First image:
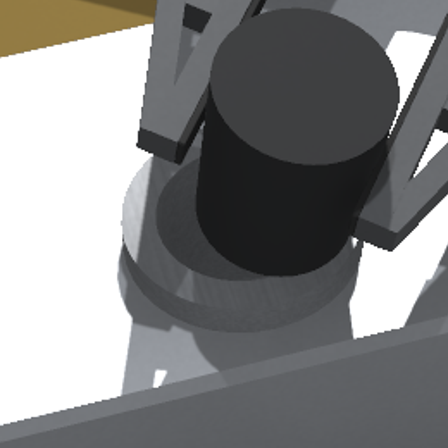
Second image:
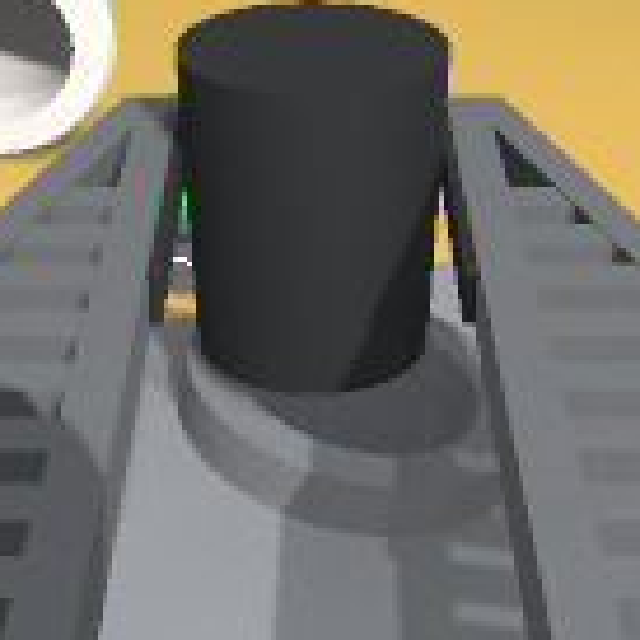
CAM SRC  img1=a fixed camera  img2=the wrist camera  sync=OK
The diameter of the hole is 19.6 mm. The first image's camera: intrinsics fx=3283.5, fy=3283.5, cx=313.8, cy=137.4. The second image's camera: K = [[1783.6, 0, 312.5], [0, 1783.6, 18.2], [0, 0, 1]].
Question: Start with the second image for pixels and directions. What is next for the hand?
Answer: Swing the held plug's back end 12 deg to the right, pivoting on its lower end. Shift the held plug 4.2 mm to the right. Then slide it straight in.
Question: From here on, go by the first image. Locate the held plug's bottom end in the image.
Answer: (274, 209)
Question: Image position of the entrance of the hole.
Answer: (242, 213)
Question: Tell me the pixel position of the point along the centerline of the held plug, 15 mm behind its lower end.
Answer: (293, 133)
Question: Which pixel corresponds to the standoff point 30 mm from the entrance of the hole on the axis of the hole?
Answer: (229, 32)
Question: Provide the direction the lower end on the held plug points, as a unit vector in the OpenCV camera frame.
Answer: [-0.15, 0.56, 0.81]
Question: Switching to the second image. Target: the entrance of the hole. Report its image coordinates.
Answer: (358, 378)
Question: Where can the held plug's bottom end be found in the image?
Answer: (312, 335)
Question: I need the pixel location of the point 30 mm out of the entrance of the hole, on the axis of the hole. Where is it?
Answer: (444, 31)
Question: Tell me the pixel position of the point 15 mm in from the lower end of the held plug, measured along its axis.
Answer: (312, 158)
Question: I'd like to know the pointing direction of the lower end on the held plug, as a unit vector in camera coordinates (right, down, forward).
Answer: [0.00, 0.94, 0.33]
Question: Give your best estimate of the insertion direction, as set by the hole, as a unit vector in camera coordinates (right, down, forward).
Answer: [-0.20, 0.91, 0.36]
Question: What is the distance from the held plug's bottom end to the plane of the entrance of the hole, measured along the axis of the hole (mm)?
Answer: 2.9
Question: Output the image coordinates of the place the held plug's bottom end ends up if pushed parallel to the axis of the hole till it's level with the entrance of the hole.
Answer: (305, 366)
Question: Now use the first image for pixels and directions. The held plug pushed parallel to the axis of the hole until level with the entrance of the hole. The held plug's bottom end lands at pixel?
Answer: (275, 225)
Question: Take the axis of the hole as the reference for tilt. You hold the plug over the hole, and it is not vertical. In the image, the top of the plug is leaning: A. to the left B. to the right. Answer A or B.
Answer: B
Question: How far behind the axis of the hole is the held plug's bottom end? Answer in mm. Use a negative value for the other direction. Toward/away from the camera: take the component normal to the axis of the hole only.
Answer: -2.1
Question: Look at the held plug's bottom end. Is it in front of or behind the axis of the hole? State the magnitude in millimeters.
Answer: 2.1 mm in front
